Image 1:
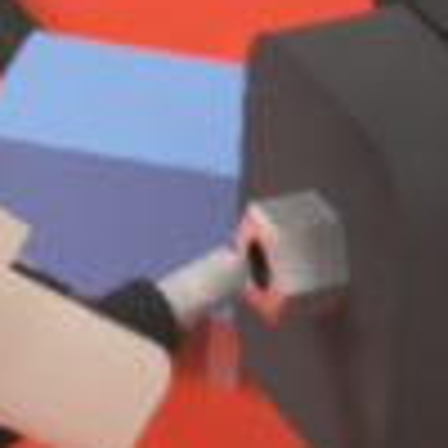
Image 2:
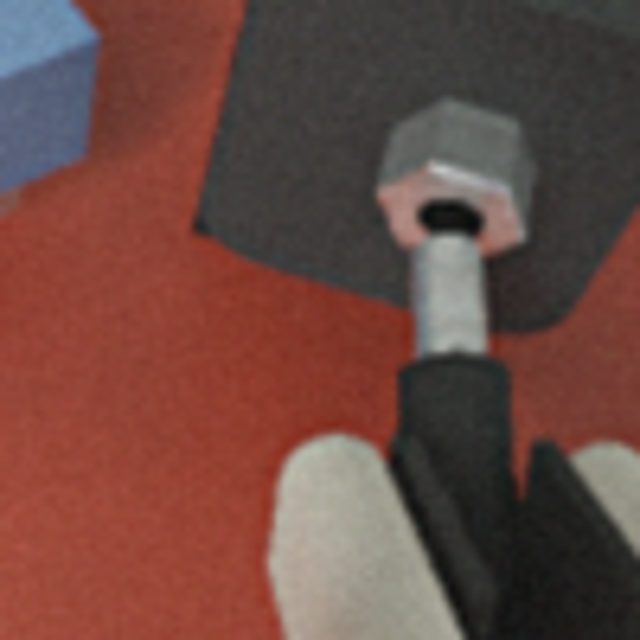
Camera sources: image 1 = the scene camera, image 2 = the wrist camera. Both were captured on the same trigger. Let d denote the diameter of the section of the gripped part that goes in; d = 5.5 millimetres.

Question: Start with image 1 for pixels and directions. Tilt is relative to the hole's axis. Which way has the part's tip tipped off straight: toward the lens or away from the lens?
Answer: Away from the lens, by 8°.
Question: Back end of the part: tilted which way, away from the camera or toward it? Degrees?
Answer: Toward the camera, 8°
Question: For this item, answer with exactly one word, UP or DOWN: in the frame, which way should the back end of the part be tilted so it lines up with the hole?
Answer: UP
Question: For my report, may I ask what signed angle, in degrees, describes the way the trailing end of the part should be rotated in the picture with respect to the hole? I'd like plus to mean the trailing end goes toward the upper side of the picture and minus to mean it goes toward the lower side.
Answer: +15°
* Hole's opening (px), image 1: [258, 264]
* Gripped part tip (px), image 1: [236, 269]
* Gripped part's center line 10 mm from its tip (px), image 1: [161, 311]
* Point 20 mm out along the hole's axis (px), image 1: [79, 303]
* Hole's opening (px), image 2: [450, 219]
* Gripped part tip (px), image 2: [445, 243]
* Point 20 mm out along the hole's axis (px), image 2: [405, 433]
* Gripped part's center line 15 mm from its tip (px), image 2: [455, 422]
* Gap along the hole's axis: 2.4 mm
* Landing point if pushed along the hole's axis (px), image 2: [450, 219]
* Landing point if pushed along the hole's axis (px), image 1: [258, 264]
